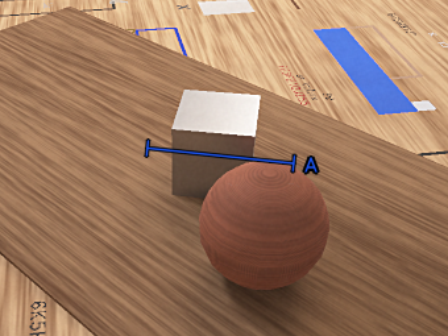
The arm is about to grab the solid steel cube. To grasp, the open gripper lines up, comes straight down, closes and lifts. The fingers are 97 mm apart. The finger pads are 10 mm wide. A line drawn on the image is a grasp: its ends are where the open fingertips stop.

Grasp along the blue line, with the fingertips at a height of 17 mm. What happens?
It's held firmly, and lifts cleanly.
